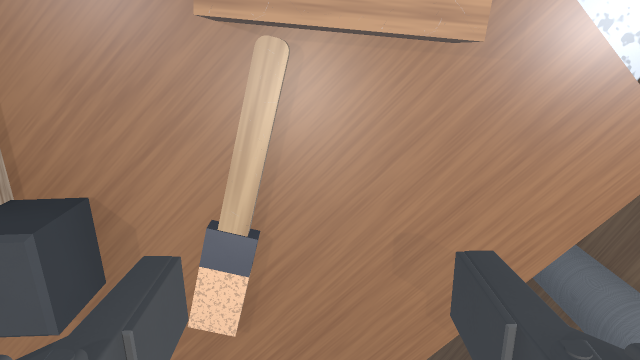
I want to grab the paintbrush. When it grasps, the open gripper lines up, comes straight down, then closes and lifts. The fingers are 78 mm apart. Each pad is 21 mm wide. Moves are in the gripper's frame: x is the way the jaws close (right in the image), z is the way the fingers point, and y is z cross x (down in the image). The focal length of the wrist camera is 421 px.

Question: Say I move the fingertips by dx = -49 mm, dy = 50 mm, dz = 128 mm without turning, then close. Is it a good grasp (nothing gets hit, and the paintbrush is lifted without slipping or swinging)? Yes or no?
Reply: Yes

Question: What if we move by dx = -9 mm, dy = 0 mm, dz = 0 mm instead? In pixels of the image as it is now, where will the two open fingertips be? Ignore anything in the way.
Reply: (154, 289) and (421, 284)

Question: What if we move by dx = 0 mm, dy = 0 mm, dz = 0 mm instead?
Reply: (185, 289) and (452, 285)
